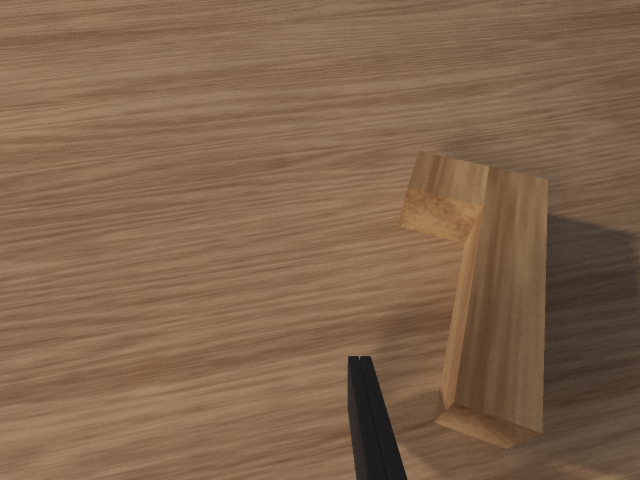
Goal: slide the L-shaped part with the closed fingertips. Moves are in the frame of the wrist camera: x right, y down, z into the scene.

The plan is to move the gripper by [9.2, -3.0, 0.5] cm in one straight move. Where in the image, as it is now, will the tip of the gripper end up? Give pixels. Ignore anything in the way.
[635, 286]

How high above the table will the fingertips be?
2.2 cm

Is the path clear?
No
